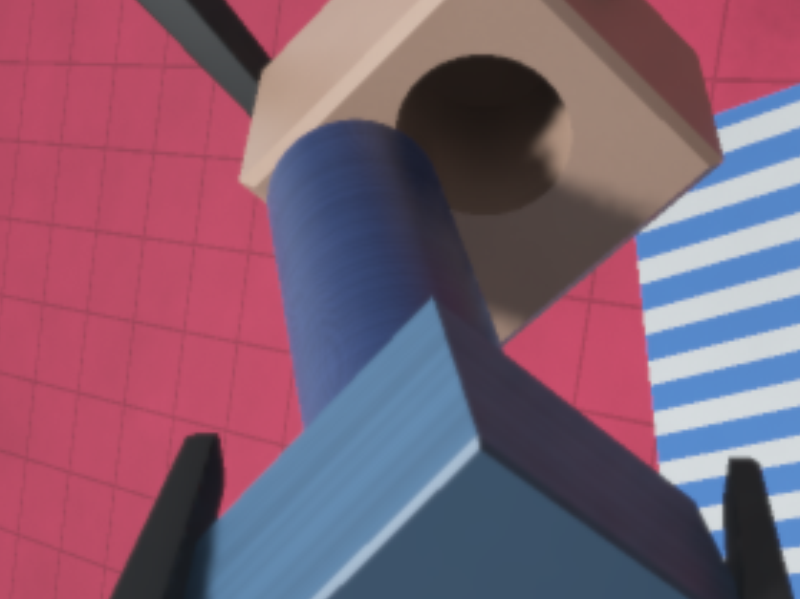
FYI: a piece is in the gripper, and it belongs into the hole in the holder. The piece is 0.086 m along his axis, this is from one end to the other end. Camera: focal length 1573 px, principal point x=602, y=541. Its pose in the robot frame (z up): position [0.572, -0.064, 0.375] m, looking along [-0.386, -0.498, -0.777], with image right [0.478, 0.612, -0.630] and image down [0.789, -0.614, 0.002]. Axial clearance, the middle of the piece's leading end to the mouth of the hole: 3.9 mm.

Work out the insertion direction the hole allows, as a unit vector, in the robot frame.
[-0.84, 0.00, -0.54]
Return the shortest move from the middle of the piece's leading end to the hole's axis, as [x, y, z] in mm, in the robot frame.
[4.9, 12.9, -7.7]
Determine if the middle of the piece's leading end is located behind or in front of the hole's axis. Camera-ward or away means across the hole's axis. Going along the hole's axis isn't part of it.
Behind
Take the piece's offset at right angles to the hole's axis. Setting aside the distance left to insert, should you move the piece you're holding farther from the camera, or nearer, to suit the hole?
Nearer
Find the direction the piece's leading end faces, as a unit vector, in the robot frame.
[-0.87, -0.17, -0.46]
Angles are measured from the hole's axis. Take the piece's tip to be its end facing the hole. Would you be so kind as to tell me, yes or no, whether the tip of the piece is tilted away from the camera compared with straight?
Yes
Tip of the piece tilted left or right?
Left
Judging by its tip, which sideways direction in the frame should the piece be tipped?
Right
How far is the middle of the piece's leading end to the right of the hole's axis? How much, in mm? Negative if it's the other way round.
-14.5
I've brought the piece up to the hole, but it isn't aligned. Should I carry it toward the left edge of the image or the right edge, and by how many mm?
The right edge, 14.5 mm
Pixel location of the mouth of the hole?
x=483, y=137
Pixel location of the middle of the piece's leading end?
x=353, y=195
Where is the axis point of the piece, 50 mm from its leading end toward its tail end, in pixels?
x=415, y=427
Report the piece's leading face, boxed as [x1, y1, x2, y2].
[283, 129, 421, 258]
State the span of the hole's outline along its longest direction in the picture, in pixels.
177 px
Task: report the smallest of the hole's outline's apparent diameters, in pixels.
160 px
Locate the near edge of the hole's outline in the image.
x=489, y=54
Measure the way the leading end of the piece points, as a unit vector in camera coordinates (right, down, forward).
[-0.23, -0.58, 0.78]
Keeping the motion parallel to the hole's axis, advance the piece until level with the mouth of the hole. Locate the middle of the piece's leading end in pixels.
x=355, y=178
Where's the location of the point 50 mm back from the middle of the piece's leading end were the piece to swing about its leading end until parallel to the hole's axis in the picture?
x=324, y=475
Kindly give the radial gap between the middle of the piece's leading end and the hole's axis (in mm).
15.8 mm
